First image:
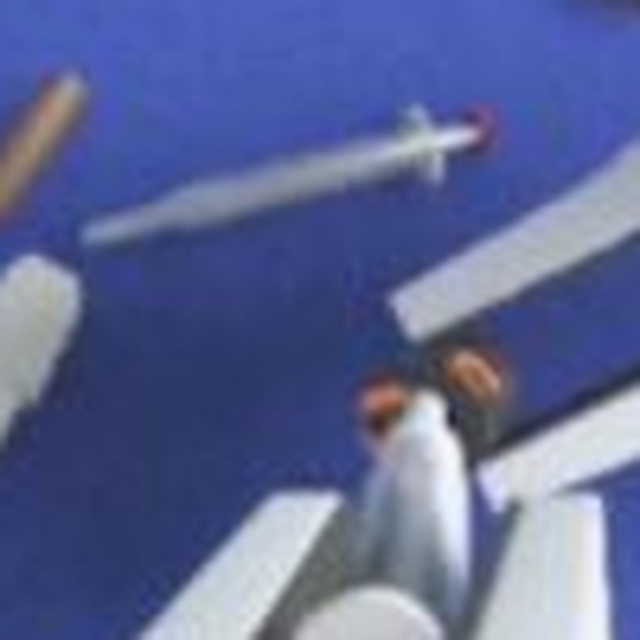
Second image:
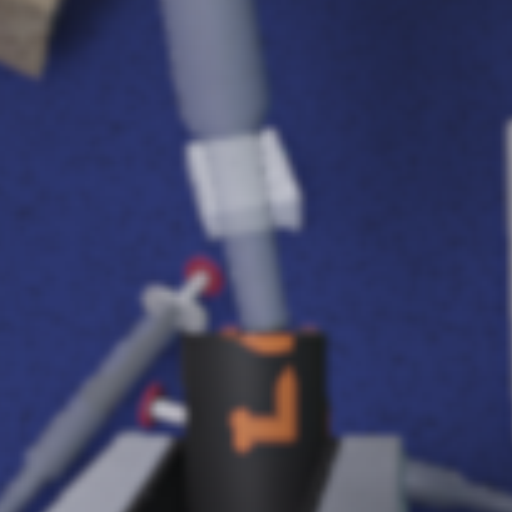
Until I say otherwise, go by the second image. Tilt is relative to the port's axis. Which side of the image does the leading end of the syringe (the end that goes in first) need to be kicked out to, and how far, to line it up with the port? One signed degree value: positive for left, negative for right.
10°

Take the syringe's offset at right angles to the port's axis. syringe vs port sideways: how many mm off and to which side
1.3 mm, right

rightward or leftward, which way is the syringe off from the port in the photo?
rightward

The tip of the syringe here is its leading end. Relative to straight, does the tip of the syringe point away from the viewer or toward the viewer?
away
